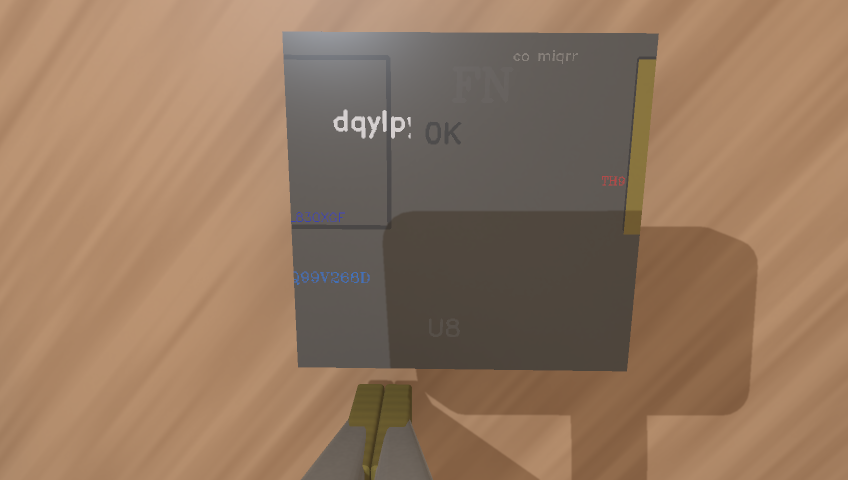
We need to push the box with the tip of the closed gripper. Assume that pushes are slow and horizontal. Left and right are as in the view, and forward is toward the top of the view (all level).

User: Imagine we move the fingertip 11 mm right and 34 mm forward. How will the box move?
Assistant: It slides along with almost no turn.

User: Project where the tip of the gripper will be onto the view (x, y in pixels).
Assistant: (431, 280)

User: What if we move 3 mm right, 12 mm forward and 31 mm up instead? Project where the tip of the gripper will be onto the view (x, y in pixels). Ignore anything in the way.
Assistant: (384, 455)

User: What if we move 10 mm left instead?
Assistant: (339, 421)

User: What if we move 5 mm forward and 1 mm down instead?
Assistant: (384, 402)
